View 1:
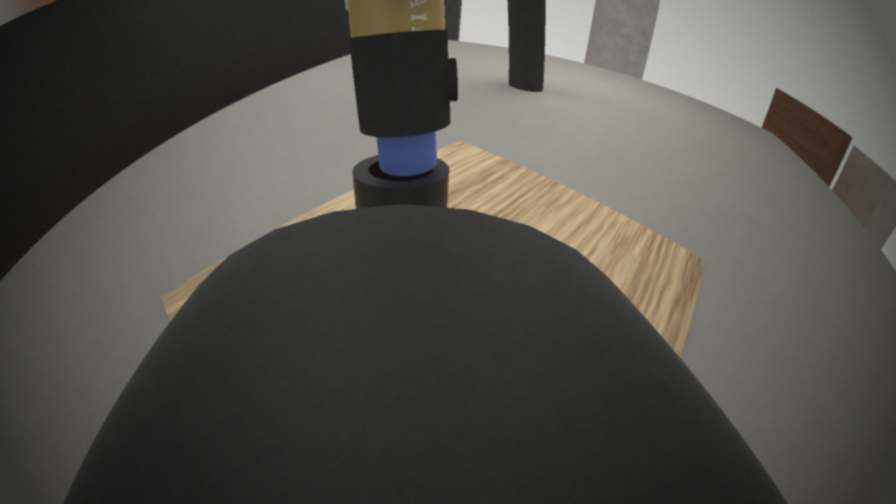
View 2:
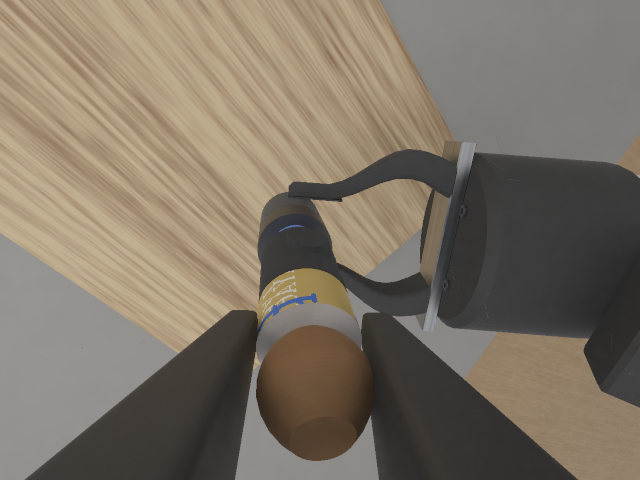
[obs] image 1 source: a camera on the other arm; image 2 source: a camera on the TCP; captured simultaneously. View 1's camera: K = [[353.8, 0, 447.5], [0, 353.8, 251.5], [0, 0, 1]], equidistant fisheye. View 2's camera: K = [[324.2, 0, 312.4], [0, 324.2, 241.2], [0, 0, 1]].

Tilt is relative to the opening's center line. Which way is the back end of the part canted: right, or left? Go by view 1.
It's canted left.
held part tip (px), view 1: [408, 165]
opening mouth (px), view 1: [400, 167]
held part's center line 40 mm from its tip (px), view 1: [397, 30]
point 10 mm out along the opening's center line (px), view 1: [400, 136]
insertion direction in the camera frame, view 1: [-0.05, 0.82, 0.57]
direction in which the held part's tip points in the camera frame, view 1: [0.04, 0.81, 0.58]
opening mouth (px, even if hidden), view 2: [295, 249]
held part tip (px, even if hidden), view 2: [295, 244]
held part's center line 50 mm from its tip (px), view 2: [307, 333]
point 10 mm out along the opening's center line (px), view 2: [297, 260]
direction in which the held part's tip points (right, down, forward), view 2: [-0.11, -0.43, 0.90]
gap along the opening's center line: 0.8 mm
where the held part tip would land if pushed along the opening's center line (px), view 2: [295, 244]
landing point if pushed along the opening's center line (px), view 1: [408, 167]
